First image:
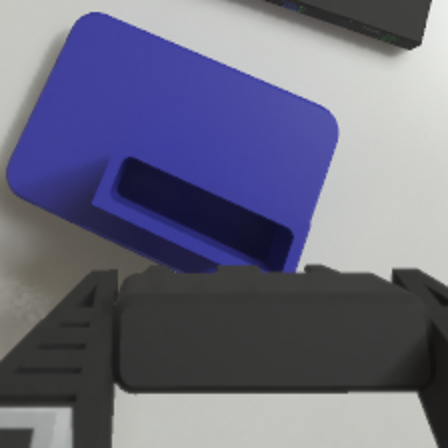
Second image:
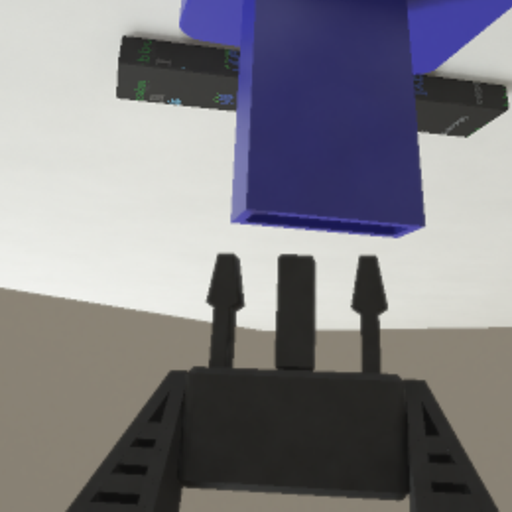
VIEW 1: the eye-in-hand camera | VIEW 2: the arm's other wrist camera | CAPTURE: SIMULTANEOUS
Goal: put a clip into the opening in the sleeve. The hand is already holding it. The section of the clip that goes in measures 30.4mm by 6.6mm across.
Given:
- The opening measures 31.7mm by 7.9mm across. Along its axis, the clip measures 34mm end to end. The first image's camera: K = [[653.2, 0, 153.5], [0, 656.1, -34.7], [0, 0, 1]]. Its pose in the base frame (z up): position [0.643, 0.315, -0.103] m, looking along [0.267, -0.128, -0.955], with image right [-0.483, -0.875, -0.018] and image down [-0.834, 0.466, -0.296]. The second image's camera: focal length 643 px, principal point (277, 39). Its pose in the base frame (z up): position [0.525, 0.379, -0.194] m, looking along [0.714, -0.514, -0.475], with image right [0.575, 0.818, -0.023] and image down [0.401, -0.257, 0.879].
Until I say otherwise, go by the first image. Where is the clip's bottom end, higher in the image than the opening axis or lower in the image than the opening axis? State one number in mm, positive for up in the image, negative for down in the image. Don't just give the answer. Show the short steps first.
Leading end at (236, 287), opening at (200, 214)
Gap along the axis ≈ 7.8 mm
Pushed straight in, it lands at (231, 279)
Its miss has a component of 65.3 px down in the image
Scale that way ≈ 6.44 px/mm
Offset = 65.3 / 6.44 = 10.1 mm
Final answer: -10.1
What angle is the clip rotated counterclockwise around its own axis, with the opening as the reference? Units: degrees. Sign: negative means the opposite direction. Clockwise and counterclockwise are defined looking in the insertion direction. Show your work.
Across its leading end, its midline runs from (148, 288) to (325, 287)
Matched to the opening, that would run from (155, 249) to (320, 327)
So it's rolled about 24° counterclockwise
Final answer: 24
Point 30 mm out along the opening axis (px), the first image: (212, 229)
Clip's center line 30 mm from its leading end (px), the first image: (268, 336)
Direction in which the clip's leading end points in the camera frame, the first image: [0.00, 0.29, 0.96]
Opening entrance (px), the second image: (327, 224)
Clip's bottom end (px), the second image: (297, 257)
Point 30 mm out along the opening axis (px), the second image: (330, 402)
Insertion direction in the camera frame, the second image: [0.02, -0.88, 0.48]
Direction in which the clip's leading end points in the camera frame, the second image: [0.04, -0.88, 0.48]
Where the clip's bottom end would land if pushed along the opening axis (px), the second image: (297, 212)
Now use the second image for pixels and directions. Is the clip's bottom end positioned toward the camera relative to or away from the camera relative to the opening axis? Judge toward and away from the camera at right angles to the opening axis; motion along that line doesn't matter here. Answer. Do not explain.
Toward
